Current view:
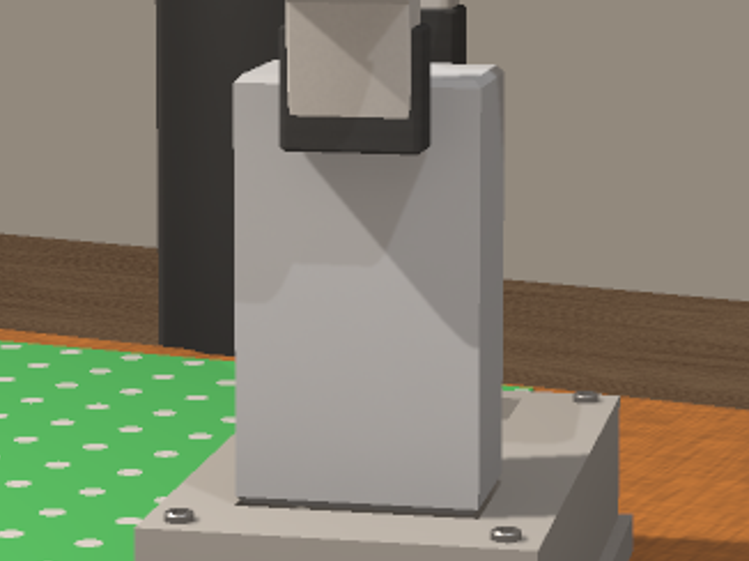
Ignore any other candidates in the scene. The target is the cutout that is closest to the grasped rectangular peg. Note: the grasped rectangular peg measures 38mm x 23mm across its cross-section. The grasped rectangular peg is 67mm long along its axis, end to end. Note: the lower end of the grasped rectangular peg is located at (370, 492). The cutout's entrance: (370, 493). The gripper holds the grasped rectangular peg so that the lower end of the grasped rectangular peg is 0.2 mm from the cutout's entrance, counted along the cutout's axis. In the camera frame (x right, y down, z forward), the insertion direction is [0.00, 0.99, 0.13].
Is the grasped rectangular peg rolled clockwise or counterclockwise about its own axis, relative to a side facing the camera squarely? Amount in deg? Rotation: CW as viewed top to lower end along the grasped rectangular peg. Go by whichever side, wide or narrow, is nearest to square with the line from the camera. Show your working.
Across its lower end, its midline runs from (260, 486) to (482, 498)
Square to the camera, that would run from (257, 491) to (484, 492)
So it's rolled about 12° clockwise
Answer: Clockwise, 12°

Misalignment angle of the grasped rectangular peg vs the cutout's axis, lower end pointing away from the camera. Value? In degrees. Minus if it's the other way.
0

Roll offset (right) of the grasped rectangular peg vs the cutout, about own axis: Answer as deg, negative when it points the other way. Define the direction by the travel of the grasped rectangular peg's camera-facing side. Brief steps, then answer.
Across its lower end, its midline runs from (260, 486) to (482, 498)
Matched to the cutout, that would run from (260, 486) to (482, 498)
So it's rolled about 0°
Answer: 0

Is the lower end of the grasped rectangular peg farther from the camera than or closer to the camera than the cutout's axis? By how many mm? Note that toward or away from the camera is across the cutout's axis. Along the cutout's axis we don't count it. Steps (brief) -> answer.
Lower end at (370, 492), cutout at (370, 493)
Gap along the axis ≈ 0.2 mm
Pushed straight in, it lands at (370, 493)
Its miss has a component of 0.2 px farther from the camera
Scale that way ≈ 1.64 px/mm
Offset = 0.2 / 1.64 = 0.1 mm
Answer: Farther, 0.1 mm
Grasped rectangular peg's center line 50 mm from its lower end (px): (371, 177)
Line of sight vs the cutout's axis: 75°
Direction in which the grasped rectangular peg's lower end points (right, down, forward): [0.00, 0.99, 0.13]
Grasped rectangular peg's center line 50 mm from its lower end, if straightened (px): (371, 177)
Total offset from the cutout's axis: 0.1 mm
